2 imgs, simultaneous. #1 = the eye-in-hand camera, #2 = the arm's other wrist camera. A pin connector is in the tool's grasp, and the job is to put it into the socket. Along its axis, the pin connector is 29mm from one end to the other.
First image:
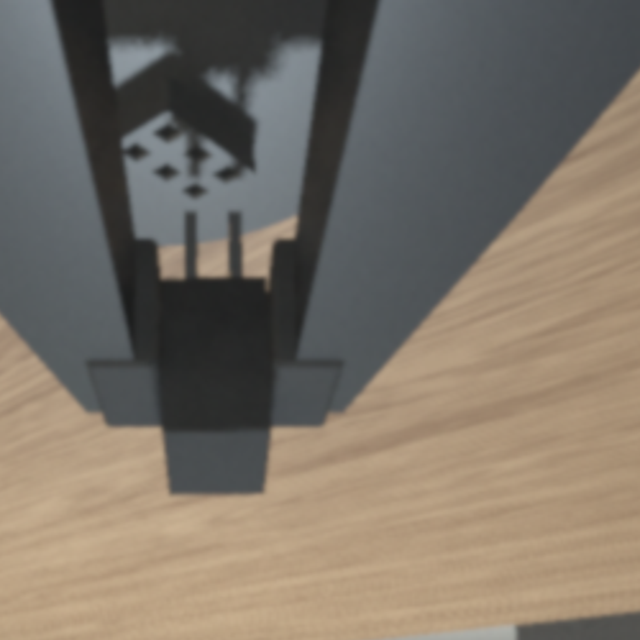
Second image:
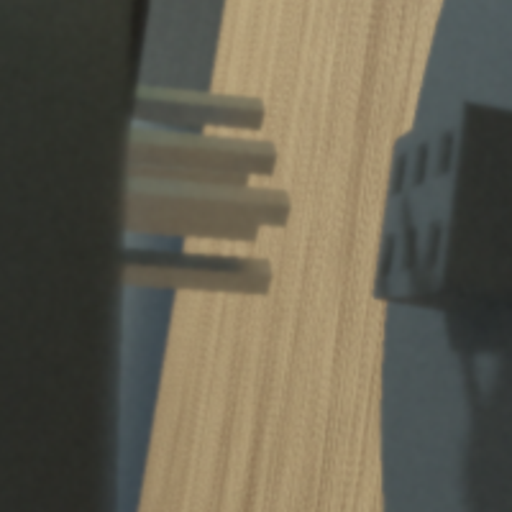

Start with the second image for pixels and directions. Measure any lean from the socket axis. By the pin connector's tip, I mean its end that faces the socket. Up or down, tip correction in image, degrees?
Down 5°
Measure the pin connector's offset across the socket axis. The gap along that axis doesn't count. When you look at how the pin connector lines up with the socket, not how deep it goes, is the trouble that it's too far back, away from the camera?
Yes
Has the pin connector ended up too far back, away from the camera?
Yes
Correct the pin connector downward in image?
No
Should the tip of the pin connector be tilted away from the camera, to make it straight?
No
